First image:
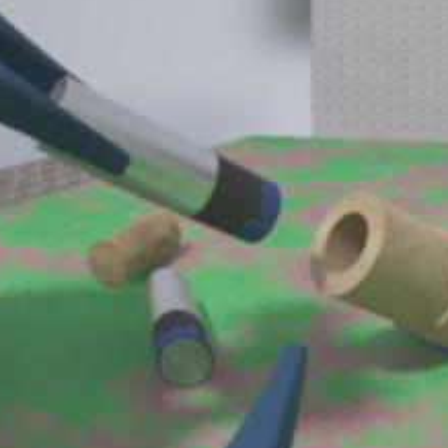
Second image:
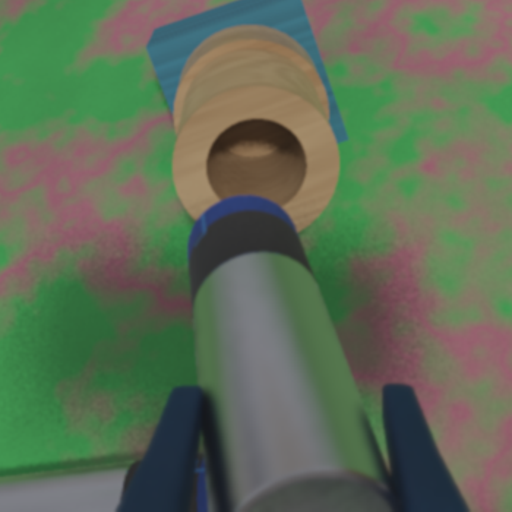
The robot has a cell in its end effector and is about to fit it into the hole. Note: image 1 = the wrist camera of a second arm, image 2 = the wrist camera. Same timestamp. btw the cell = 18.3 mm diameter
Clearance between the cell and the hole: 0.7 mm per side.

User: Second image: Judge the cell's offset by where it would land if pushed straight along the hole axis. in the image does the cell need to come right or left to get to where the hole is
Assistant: right
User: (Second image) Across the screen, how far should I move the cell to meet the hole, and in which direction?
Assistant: 3.3 mm to the right
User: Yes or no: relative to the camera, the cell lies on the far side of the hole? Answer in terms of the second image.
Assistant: Yes
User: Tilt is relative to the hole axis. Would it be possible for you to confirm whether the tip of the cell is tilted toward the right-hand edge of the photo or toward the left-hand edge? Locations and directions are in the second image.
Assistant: It is tilted toward the left-hand edge.
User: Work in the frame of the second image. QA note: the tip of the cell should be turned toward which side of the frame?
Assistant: Right
